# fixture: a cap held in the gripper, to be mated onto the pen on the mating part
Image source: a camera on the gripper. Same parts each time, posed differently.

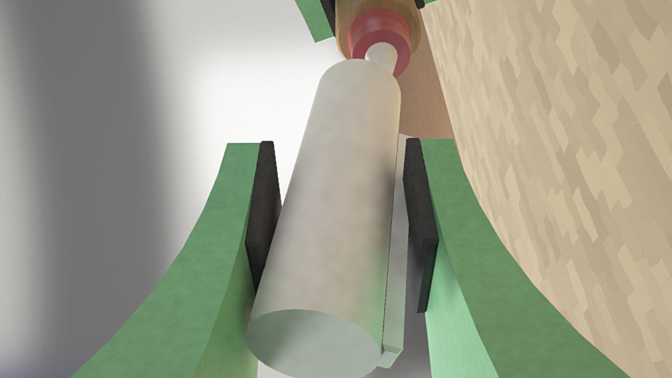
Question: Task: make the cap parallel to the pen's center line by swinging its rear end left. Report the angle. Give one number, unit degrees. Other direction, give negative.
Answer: -7.9
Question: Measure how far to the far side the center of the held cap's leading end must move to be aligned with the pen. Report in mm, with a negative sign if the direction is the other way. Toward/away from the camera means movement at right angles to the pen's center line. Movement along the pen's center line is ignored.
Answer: -0.9
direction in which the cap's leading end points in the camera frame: [0.13, -0.68, 0.72]

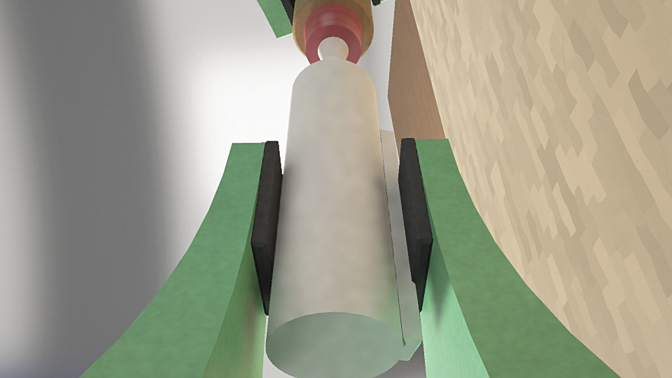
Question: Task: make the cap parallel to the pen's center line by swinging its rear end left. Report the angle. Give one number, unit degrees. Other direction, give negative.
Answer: 0.0
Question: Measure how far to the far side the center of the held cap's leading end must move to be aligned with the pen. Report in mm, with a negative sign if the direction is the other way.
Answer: 0.0
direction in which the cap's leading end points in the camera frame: [-0.01, -0.69, 0.73]

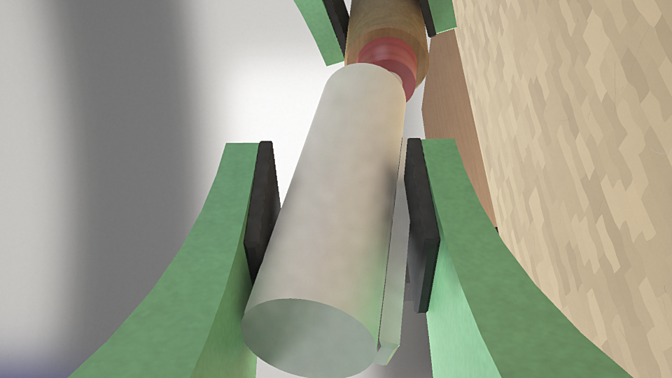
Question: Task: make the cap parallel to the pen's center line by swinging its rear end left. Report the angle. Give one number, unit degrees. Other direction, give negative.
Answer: -5.3
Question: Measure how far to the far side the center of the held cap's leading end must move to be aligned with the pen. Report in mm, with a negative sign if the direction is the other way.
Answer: +2.1
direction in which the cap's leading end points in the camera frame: [0.16, -0.65, 0.75]

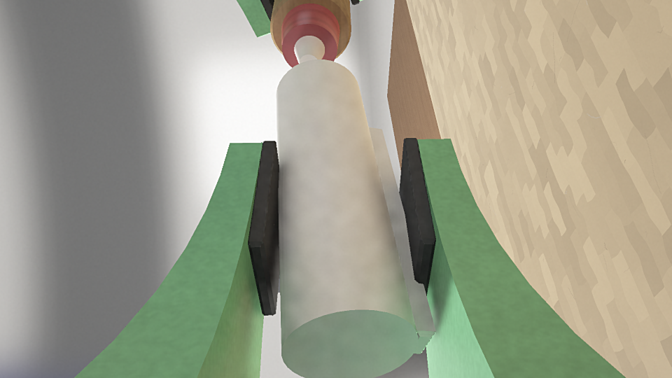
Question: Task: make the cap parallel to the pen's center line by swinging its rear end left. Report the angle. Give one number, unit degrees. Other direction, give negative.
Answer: +5.1
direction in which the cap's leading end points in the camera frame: [-0.09, -0.68, 0.73]

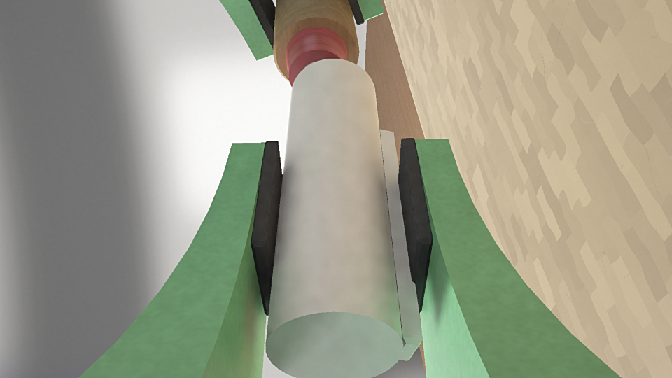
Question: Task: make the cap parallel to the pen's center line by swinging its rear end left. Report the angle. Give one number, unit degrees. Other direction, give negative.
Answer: -3.1
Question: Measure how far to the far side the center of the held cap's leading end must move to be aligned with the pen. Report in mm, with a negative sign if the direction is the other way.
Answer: +0.6
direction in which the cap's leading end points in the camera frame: [-0.01, -0.69, 0.73]

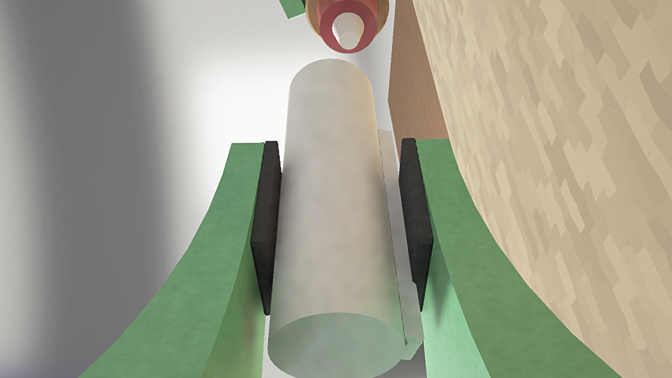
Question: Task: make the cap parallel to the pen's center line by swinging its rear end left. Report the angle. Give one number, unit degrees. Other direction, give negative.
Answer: +0.8
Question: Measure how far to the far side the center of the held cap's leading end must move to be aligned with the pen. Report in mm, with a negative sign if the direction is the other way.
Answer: -5.2
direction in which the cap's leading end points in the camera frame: [-0.02, -0.69, 0.73]

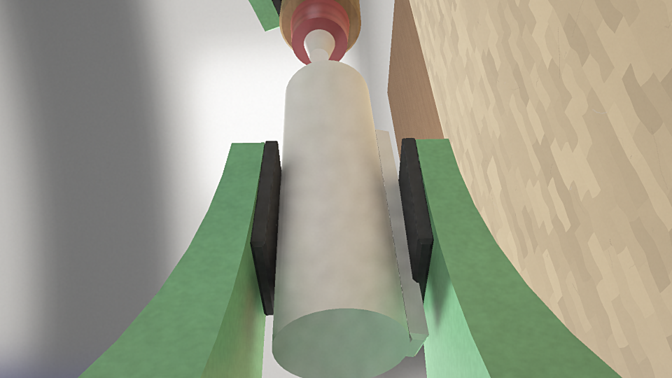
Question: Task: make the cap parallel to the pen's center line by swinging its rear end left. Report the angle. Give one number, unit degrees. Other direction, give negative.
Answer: +2.1
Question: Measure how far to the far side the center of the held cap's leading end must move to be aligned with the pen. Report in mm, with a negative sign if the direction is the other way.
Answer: -1.6
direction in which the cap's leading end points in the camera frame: [-0.04, -0.67, 0.74]
